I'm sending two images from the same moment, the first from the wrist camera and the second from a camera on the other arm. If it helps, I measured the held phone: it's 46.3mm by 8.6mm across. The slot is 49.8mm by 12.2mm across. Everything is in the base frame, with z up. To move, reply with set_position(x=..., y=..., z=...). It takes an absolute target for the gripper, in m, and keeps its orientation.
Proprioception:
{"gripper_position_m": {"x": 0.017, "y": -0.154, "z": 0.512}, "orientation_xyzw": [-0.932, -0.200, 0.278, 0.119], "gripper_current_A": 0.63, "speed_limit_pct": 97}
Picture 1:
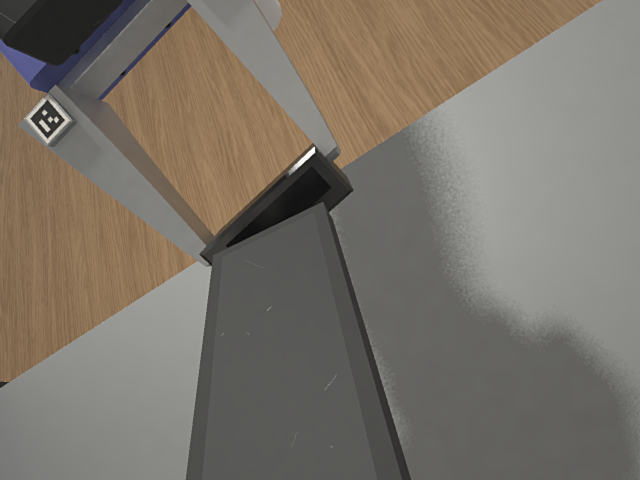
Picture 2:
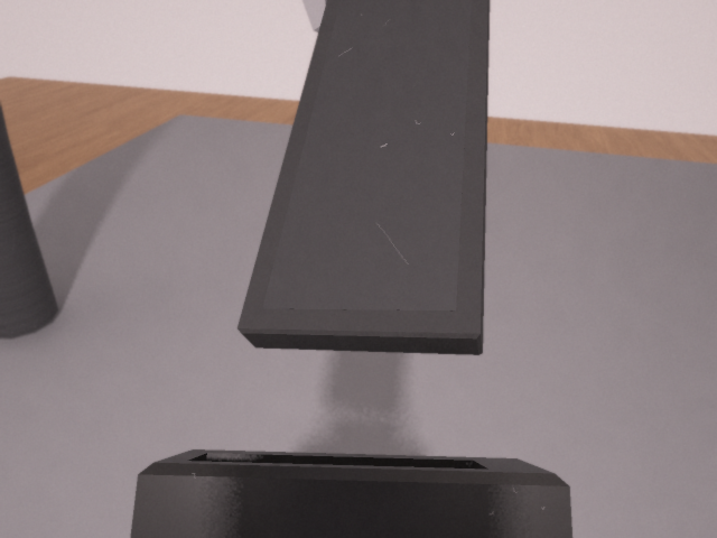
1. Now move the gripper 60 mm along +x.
set_position(x=0.077, y=-0.154, z=0.512)
